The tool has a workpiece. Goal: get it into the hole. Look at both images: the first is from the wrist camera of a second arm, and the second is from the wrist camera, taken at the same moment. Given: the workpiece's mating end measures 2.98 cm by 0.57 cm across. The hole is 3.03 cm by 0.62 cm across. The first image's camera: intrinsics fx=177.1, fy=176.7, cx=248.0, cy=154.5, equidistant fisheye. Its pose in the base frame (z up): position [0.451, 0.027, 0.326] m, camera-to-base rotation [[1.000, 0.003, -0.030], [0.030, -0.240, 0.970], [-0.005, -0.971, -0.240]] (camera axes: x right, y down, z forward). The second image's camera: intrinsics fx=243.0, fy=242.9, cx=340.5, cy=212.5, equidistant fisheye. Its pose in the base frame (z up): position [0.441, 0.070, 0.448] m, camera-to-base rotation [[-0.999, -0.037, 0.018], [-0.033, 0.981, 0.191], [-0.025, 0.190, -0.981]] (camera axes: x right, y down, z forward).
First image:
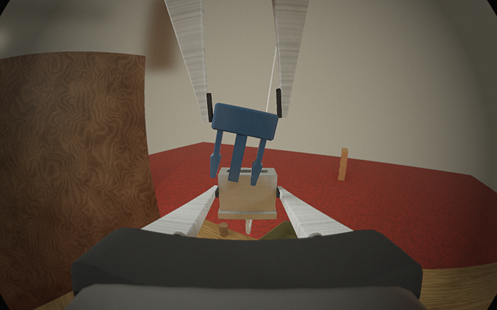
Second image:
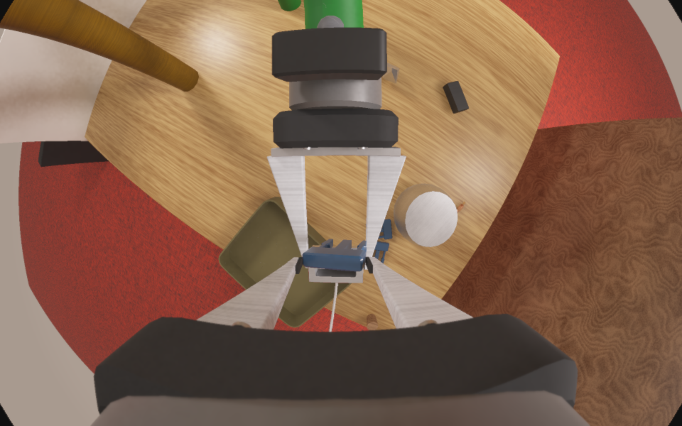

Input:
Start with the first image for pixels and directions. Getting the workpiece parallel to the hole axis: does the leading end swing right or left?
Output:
right
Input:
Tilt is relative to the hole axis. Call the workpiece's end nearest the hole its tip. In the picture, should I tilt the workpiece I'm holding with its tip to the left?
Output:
No
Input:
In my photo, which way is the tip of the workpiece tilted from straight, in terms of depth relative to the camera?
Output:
Away from the camera
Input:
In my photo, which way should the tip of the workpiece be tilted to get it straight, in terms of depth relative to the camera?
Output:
Toward the camera
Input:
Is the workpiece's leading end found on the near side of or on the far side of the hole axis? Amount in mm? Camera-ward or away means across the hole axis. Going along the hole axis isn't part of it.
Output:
near side, 23.8 mm
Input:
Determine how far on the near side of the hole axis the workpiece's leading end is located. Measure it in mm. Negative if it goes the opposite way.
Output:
23.8
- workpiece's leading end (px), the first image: (233, 179)
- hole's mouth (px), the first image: (247, 171)
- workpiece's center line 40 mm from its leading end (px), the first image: (246, 112)
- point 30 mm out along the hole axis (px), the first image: (248, 129)
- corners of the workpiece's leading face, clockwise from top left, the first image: (211, 173), (255, 181), (255, 186), (209, 177)
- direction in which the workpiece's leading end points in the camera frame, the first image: [-0.21, 0.93, 0.30]
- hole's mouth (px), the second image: (335, 273)
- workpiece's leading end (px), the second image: (347, 243)
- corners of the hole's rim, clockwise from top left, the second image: (315, 268), (356, 269), (356, 277), (315, 276)
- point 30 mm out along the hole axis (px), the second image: (332, 293)
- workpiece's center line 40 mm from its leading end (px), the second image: (332, 261)
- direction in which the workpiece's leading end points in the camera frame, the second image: [0.23, -0.12, 0.96]
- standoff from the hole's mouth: 2.9 mm
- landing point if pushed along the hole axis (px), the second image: (347, 242)
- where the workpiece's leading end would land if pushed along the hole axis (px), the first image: (233, 184)
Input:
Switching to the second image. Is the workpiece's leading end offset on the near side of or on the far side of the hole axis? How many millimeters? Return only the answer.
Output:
near side, 24.8 mm
